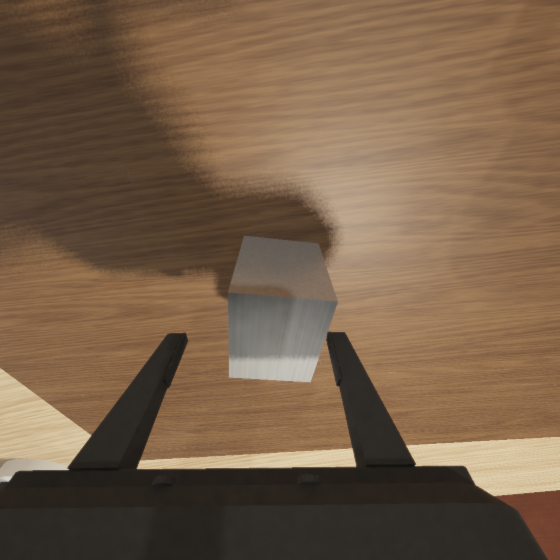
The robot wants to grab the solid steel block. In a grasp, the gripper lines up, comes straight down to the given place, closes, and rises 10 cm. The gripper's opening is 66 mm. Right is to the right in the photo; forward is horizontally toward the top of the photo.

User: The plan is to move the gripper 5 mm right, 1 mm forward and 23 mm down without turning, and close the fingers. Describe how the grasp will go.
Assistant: It's held firmly, and lifts cleanly.

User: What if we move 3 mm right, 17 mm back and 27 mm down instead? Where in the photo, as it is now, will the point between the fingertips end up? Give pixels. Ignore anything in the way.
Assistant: (267, 320)

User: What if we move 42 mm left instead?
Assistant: (168, 336)

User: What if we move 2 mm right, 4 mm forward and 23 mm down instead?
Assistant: (263, 297)
